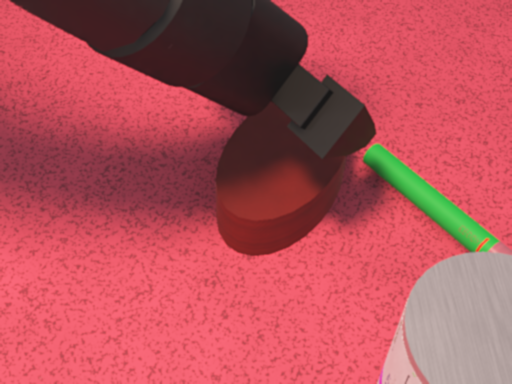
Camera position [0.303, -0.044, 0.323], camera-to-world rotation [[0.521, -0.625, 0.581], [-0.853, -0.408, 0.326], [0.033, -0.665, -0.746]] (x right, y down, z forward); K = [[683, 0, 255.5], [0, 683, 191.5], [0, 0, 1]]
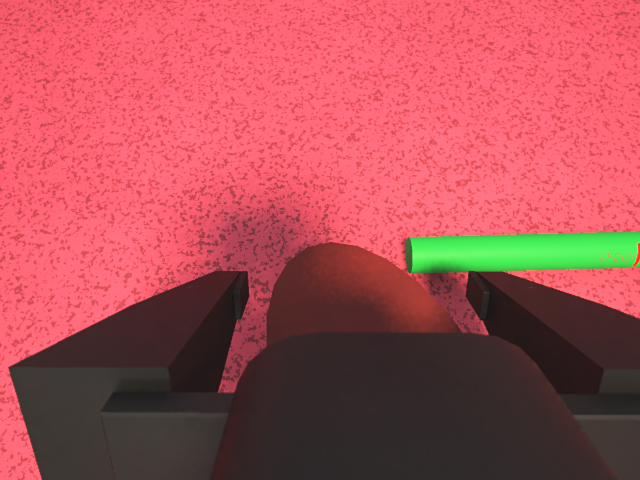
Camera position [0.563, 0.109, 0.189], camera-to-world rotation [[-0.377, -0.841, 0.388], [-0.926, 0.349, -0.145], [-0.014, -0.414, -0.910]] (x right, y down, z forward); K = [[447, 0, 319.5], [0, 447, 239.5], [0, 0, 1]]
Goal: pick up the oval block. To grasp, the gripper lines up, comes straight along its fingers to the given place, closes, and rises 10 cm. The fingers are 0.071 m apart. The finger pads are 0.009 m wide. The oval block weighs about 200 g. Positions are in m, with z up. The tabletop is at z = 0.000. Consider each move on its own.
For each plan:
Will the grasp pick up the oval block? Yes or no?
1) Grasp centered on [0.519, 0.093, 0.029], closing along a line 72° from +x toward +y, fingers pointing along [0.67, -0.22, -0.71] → No
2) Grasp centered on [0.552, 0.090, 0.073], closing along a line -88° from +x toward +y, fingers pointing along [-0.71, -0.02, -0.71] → No
